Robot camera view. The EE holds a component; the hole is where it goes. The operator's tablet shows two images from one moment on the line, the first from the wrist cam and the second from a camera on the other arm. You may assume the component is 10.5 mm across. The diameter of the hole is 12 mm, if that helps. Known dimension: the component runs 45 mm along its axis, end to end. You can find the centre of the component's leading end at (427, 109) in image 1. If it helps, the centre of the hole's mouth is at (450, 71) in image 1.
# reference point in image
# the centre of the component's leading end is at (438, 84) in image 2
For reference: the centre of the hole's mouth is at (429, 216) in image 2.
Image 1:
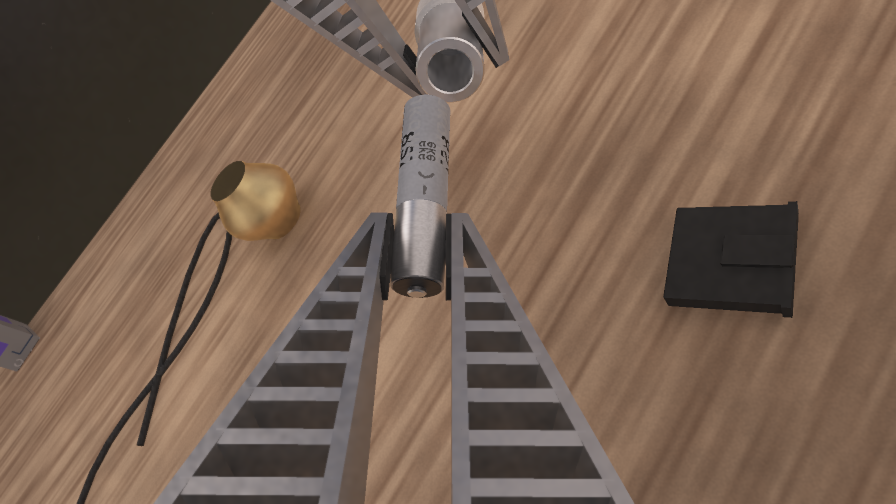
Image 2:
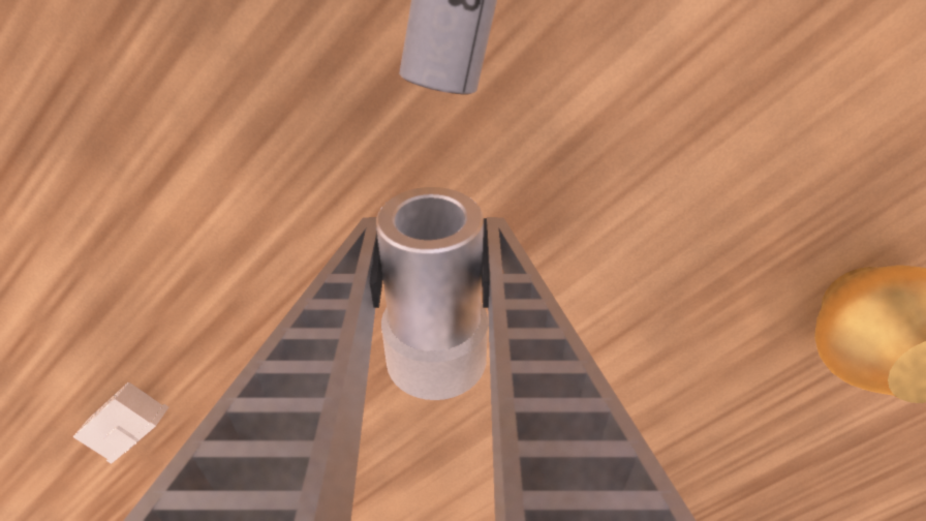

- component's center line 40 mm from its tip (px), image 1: (418, 269)
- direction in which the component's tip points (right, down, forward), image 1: [0.03, -0.89, 0.45]
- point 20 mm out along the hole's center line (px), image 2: (424, 108)
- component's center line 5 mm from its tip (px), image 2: (445, 45)
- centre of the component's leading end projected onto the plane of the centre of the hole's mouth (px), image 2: (442, 237)
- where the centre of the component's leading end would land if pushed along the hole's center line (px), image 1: (430, 59)
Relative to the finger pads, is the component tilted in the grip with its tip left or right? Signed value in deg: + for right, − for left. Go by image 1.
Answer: 1
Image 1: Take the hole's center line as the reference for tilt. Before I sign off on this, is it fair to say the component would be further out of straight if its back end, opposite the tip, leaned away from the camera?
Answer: Yes
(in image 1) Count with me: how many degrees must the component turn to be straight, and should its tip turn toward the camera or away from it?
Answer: 20 degrees, away from the camera.
